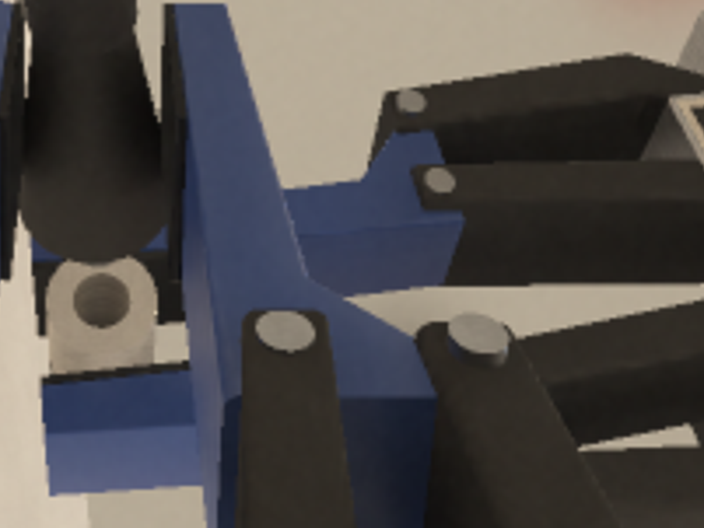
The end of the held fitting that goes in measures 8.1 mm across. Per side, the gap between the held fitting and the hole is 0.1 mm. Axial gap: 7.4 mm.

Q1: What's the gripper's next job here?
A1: Tilt the held fitting's back end 2 degrees right, pivoting on its tip. Shift the held fitting 4 mm closer to the camera. Then guide it straight in.

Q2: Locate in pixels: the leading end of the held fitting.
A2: (98, 246)

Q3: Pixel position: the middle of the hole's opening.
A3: (101, 300)

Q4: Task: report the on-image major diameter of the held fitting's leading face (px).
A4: 46 px

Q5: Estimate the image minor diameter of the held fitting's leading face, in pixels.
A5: 42 px

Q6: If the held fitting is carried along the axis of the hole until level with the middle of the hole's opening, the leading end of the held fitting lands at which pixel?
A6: (99, 272)

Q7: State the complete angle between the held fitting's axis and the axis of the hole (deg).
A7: 2 degrees
